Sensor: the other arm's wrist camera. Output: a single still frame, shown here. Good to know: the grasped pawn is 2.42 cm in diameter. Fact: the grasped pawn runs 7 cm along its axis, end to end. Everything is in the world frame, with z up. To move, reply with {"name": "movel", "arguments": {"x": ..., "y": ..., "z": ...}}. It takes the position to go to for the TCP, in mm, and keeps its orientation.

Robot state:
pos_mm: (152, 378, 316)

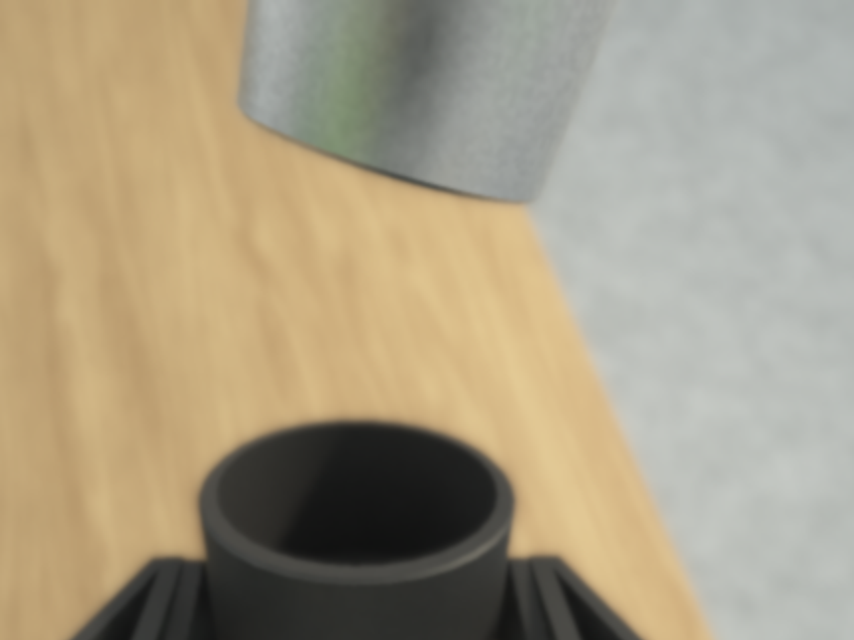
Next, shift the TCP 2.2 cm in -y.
{"name": "movel", "arguments": {"x": 152, "y": 356, "z": 316}}
